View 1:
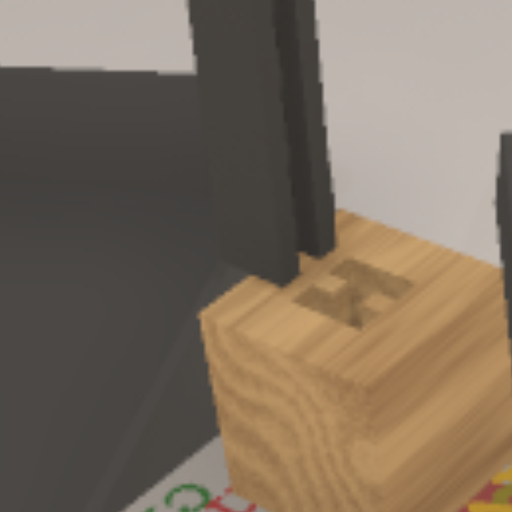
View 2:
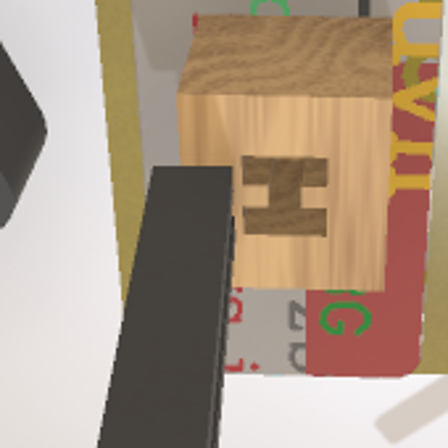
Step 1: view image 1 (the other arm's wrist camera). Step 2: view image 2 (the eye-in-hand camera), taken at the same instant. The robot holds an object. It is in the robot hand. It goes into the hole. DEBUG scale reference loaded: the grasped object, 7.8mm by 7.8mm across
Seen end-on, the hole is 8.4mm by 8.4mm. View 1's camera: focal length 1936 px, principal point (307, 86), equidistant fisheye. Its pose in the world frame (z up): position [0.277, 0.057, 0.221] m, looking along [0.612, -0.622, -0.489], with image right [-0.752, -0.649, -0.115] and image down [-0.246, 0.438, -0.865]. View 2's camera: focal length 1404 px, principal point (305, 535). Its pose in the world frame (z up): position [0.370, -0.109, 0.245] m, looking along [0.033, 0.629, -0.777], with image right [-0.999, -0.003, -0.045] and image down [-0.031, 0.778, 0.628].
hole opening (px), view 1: (353, 292)
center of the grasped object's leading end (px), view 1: (279, 257)
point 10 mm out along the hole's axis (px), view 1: (342, 201)
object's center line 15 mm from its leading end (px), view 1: (264, 123)
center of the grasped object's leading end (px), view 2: (195, 202)
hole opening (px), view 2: (284, 196)
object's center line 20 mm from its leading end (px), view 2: (181, 303)
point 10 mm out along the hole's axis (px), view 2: (278, 244)
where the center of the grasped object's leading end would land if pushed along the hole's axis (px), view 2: (196, 197)
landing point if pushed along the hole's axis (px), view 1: (280, 265)
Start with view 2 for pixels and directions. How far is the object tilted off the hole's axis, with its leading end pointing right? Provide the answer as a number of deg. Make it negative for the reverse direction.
-2.6
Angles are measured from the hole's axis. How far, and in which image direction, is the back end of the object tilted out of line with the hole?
2.6° to the right
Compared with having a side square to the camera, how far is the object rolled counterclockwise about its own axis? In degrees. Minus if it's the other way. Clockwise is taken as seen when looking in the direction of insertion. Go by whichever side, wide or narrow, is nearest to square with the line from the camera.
+10.0
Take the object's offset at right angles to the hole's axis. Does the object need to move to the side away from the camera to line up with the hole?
No
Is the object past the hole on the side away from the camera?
Yes
